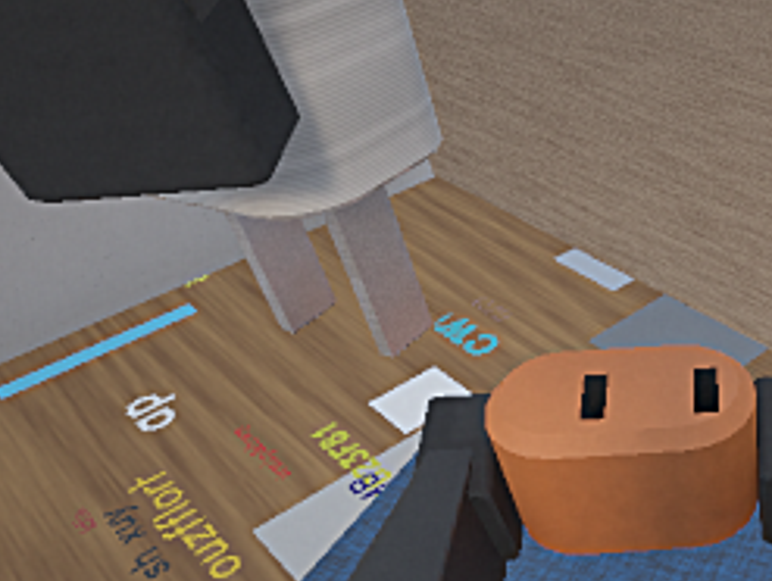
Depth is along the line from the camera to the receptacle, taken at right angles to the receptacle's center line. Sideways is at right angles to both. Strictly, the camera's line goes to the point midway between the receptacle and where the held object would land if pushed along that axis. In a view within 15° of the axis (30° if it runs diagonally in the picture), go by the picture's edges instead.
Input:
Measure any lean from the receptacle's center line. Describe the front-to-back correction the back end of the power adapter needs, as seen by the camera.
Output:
Leaning toward the camera

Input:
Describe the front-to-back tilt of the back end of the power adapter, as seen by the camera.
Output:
Leaning away from the camera

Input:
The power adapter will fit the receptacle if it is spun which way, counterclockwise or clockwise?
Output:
counterclockwise

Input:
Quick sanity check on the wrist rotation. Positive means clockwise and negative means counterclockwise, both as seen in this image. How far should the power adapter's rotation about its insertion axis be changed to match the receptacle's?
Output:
-25°

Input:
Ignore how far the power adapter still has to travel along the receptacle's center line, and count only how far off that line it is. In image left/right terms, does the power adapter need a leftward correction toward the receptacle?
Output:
No

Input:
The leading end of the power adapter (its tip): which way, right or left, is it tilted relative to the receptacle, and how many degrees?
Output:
Left, 2°
